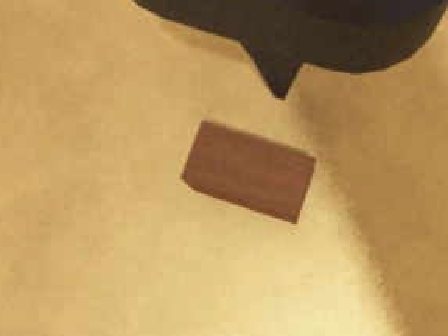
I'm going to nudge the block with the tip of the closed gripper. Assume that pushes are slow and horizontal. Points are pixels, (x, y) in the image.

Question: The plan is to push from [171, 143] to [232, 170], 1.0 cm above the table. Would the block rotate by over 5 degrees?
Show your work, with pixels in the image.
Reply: In the image, it goes mostly right.
The center of mass is at [251, 175]. Projected to the push's height, it's at [253, 179].
The push's line passes through the center of mass.
Pushing right, through the center of mass, slides it with almost no turn.
Answer: No
